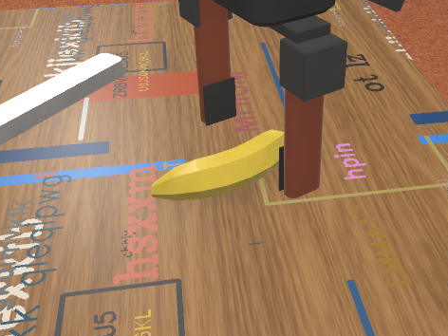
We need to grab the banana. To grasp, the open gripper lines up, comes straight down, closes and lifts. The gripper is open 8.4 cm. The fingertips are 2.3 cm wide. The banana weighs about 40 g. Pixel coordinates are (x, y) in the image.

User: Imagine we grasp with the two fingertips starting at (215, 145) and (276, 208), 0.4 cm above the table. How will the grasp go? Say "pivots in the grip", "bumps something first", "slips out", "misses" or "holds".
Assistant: holds
